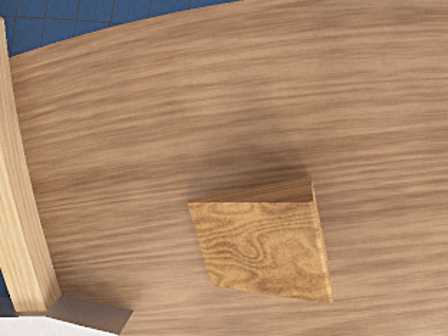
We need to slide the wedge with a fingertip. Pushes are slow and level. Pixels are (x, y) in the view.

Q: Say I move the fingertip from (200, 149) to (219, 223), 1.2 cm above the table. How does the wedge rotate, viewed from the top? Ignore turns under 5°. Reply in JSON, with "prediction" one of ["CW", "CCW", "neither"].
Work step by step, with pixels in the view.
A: In the view, it goes mostly down.
The center of mass is at (275, 239).
The push's line passes left of the center of mass.
Pushing down, left of the center of mass, turns it counterclockwise.
Answer: {"prediction": "CCW"}
